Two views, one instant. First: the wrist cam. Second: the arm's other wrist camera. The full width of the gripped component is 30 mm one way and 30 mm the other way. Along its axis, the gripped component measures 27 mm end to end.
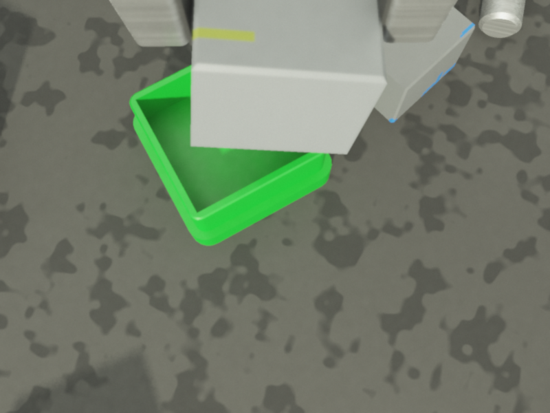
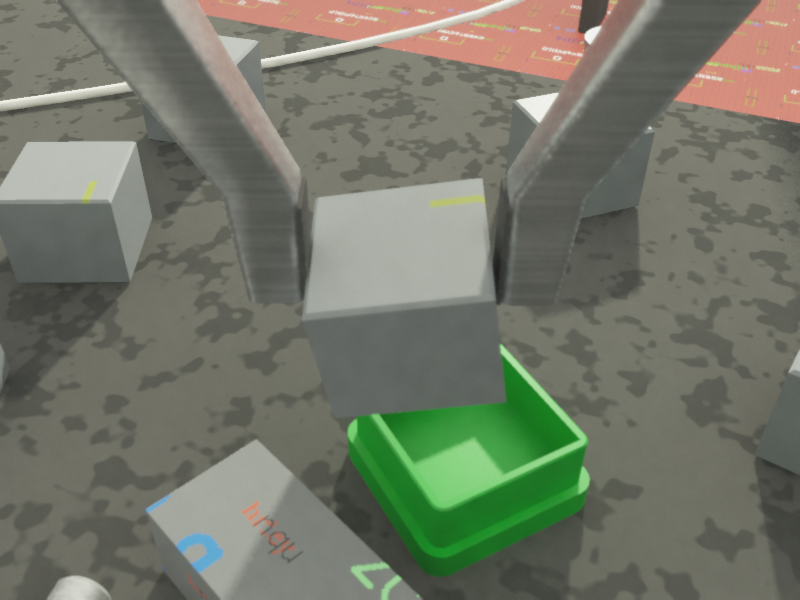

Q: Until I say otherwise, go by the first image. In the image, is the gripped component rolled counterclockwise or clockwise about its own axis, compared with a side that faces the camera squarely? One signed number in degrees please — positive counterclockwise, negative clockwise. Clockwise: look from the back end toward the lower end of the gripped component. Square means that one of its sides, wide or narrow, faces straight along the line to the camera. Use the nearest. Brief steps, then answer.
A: Across its lower end, its midline runs from (197, 79) to (338, 88)
Square to the camera, that would run from (199, 67) to (337, 101)
So it's rolled about 12° counterclockwise
Final answer: 12
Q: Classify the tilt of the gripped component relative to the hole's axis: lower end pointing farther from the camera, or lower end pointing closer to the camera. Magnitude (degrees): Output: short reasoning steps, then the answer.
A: Lower end at (269, 84)
20 mm back along its center line: (283, 20)
If it were straight, that would be at (265, 29)
The difference has a component of 6.8 px farther from the camera
At about 5.22 px/mm, that's 6.8 / 5.22 = 1.3 mm
Its back end leans asin(1.3 / 20) = 4° that way, so its lower end points closer to the camera
Final answer: closer, 4°
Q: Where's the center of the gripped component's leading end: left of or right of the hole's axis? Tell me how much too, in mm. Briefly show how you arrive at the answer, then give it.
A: Lower end at (269, 84), hole at (226, 122)
Gap along the axis ≈ 18.5 mm
Pushed straight in, it lands at (271, 121)
Its miss has a component of 44.8 px right
Scale that way ≈ 4.33 px/mm
Offset = 44.8 / 4.33 = 10.3 mm
Final answer: right, 10.3 mm
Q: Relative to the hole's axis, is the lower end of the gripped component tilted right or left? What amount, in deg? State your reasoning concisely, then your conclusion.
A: Lower end at (269, 84)
20 mm back along its center line: (283, 20)
If it were straight, that would be at (265, 29)
The difference has a component of 19.7 px right
At about 5.9 px/mm, that's 19.7 / 5.9 = 3.3 mm
Its back end leans asin(3.3 / 20) = 9° that way, so its lower end points left
Final answer: left, 9°
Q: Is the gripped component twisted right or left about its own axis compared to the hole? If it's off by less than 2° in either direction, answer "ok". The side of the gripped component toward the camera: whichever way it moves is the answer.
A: left
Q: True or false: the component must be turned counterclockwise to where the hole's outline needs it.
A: True
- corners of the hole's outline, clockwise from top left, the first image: (135, 99), (253, 39), (320, 146), (197, 213)
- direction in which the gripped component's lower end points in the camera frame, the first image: [-0.13, 0.35, 0.93]
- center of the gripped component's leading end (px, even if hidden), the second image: (418, 348)
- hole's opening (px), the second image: (468, 415)
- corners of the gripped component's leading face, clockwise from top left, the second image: (346, 301), (489, 286), (501, 401), (340, 416)
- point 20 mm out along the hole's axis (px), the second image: (475, 342)
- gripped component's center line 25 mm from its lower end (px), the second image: (398, 249)
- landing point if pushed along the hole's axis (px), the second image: (416, 415)
